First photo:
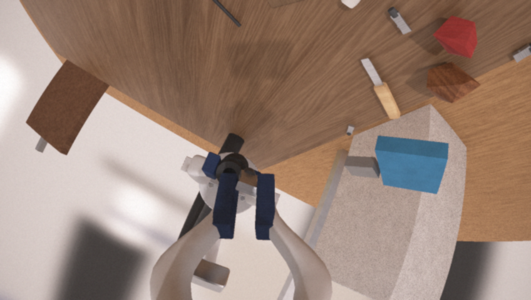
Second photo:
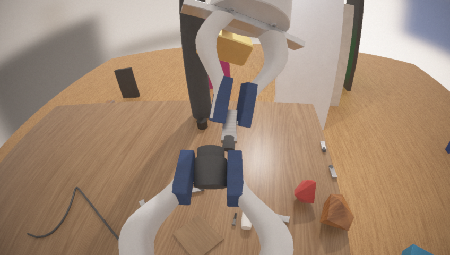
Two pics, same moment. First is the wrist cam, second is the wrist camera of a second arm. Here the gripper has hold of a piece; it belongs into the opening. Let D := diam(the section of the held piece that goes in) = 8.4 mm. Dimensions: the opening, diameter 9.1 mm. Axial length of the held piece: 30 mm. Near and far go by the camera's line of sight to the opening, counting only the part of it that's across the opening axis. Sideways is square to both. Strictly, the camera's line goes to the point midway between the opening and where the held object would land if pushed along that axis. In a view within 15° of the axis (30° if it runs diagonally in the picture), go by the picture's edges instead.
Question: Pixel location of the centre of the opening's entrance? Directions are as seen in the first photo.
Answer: (229, 174)

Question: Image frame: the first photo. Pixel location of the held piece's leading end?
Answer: (248, 173)

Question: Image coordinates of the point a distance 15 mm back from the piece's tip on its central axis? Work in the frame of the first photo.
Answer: (247, 180)

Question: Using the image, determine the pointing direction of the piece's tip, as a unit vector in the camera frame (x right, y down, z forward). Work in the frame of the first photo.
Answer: [-0.05, -0.16, 0.99]

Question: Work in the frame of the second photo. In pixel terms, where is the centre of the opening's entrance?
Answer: (210, 149)

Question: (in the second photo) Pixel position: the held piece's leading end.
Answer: (228, 149)

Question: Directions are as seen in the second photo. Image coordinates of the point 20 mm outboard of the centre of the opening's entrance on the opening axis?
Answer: (211, 121)

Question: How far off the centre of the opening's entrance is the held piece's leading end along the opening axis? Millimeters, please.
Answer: 1.7 mm

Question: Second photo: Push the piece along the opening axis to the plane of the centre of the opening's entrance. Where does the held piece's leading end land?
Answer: (228, 152)

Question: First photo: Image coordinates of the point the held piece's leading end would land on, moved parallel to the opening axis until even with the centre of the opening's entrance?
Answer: (249, 173)

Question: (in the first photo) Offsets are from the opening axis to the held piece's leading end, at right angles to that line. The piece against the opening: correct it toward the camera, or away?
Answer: away

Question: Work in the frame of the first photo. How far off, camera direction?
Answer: 7.1 mm too close to the camera.

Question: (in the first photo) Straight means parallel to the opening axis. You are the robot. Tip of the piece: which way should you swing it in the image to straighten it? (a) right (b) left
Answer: a

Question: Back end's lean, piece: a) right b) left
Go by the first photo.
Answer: a

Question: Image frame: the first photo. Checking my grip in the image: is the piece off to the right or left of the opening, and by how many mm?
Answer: Right, 10.5 mm

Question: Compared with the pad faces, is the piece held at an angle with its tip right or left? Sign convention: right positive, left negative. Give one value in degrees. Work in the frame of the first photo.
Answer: -4
